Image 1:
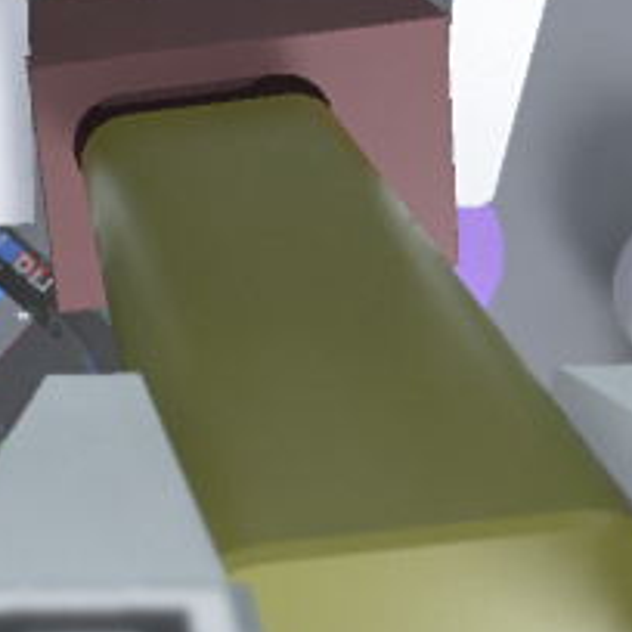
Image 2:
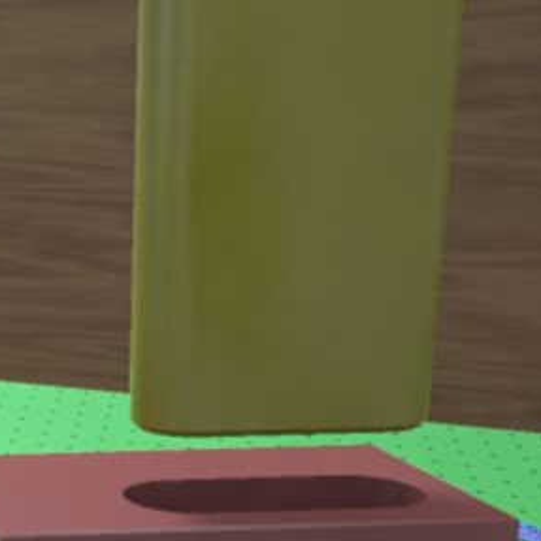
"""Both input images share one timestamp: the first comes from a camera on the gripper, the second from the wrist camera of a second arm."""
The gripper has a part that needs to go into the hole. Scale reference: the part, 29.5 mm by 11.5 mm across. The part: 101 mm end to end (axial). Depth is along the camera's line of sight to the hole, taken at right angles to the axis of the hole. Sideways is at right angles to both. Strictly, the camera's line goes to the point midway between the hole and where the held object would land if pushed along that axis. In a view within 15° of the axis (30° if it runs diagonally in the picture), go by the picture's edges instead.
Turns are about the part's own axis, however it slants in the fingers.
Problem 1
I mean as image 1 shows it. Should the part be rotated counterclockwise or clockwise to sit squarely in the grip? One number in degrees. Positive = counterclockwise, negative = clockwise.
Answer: -6

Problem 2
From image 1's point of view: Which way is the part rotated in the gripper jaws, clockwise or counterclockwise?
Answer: Counterclockwise
